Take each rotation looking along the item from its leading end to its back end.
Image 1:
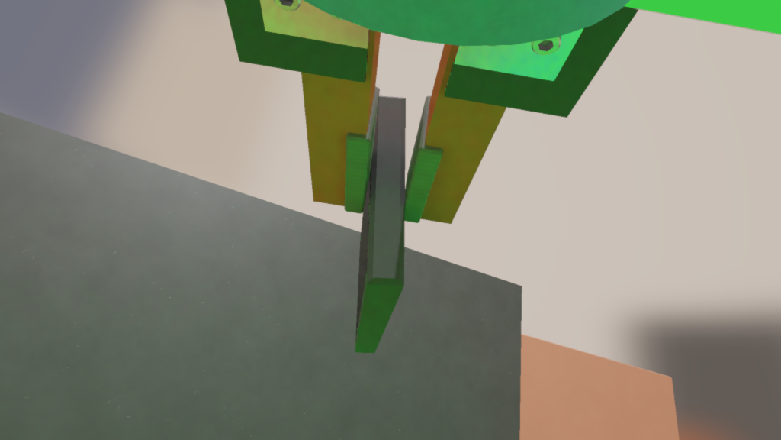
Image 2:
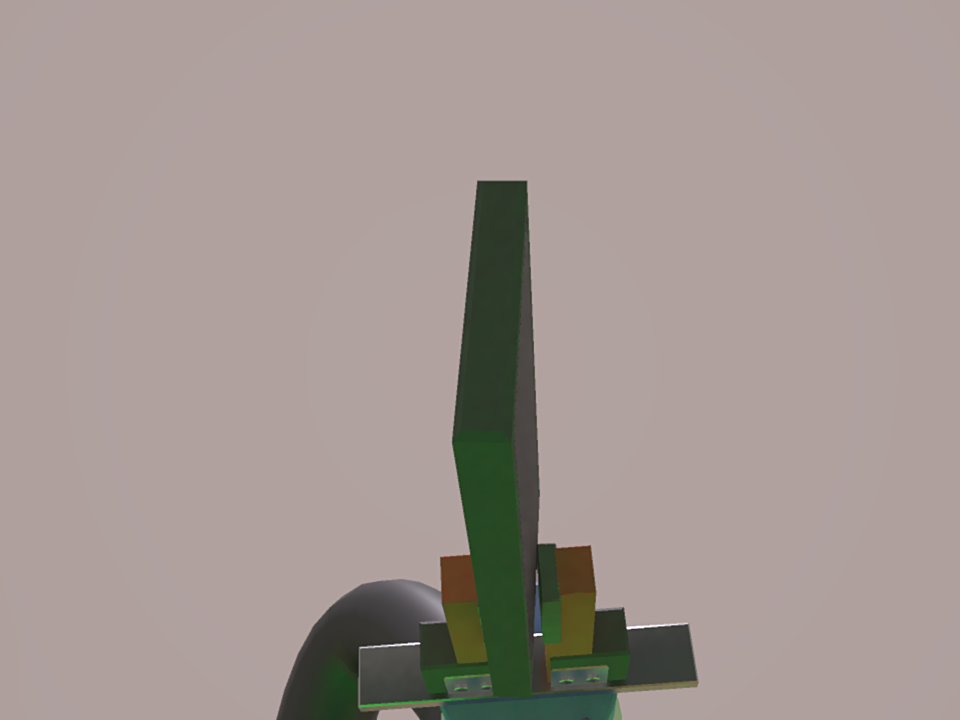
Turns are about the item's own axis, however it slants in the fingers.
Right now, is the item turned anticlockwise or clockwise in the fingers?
clockwise
